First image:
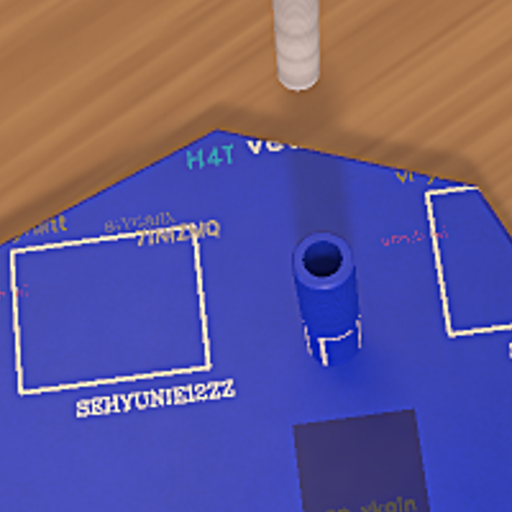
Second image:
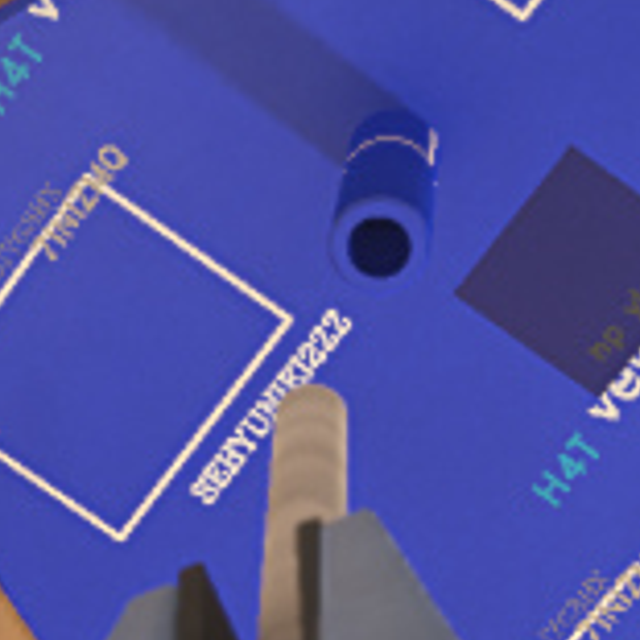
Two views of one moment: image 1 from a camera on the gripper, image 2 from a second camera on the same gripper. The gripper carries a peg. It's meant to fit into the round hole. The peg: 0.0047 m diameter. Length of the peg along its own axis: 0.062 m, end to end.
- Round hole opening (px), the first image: (322, 259)
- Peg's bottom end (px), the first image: (298, 71)
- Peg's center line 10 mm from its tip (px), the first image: (296, 25)
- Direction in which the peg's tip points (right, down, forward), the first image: [0.04, 0.31, 0.95]
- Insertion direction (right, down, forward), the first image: [0.09, 0.34, 0.94]
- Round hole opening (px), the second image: (379, 247)
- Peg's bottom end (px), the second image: (311, 417)
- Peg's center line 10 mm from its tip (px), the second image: (309, 473)
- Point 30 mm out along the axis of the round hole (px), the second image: (359, 370)
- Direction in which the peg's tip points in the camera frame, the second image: [0.05, -0.29, 0.96]
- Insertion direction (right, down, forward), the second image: [0.11, -0.31, 0.95]
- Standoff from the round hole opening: 44.8 mm
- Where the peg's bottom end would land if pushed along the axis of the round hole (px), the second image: (350, 223)
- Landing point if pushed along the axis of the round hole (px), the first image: (321, 237)
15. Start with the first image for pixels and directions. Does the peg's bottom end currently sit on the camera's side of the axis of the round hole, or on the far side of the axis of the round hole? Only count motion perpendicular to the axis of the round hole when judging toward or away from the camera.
Far side
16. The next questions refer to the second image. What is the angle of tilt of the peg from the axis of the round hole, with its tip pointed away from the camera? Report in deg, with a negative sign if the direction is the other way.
+2
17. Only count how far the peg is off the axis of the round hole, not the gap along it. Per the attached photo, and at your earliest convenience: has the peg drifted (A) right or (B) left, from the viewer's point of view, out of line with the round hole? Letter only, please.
B
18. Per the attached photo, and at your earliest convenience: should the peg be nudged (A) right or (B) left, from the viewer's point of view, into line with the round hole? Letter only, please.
A
